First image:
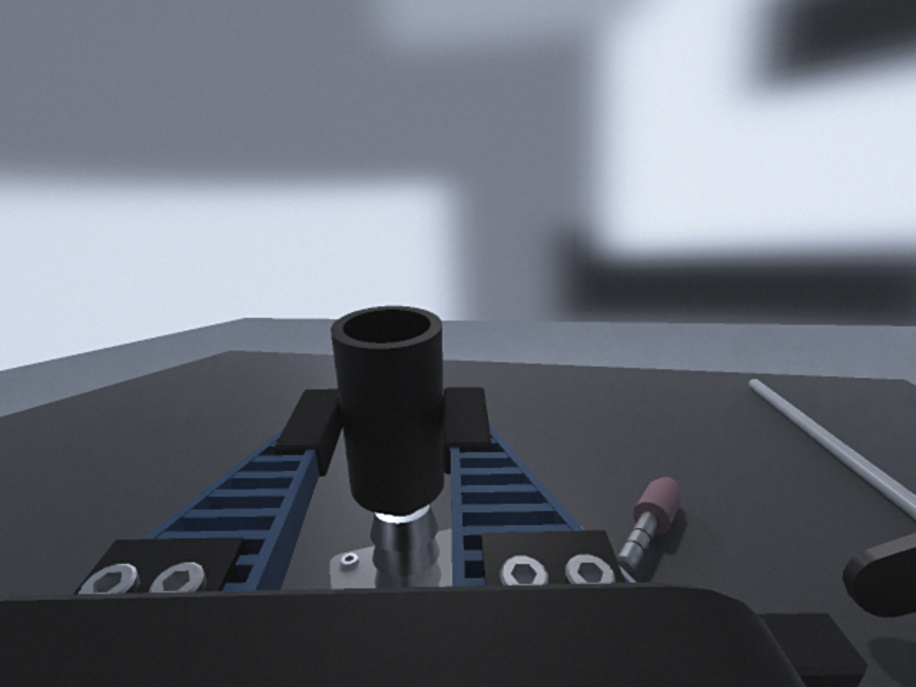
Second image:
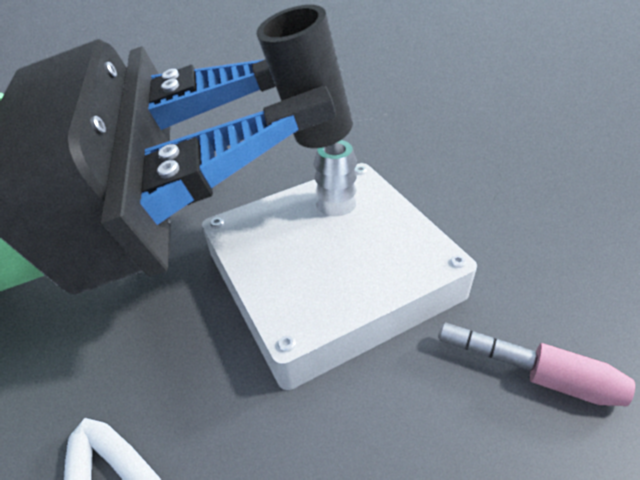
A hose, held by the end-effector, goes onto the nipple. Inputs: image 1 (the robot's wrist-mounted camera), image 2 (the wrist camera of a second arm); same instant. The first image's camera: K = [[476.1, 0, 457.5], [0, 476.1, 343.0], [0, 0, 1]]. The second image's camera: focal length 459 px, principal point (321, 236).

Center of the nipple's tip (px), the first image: (402, 507)
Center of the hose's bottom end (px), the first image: (398, 481)
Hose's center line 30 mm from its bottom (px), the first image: (389, 364)
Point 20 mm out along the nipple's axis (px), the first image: (396, 429)
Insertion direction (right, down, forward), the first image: [0.05, 0.98, 0.21]
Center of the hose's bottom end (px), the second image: (323, 129)
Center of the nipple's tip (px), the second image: (334, 149)
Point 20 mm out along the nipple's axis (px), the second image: (333, 98)
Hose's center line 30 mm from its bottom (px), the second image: (299, 50)
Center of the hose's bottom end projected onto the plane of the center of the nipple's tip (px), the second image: (324, 150)
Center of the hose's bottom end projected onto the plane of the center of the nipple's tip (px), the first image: (400, 516)
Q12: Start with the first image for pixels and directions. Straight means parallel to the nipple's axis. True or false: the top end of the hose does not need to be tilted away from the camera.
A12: False
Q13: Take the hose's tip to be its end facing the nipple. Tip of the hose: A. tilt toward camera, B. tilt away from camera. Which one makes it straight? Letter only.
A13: A
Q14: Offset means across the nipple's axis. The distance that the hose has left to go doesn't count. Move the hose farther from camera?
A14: Yes
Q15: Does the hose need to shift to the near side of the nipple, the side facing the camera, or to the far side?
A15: far
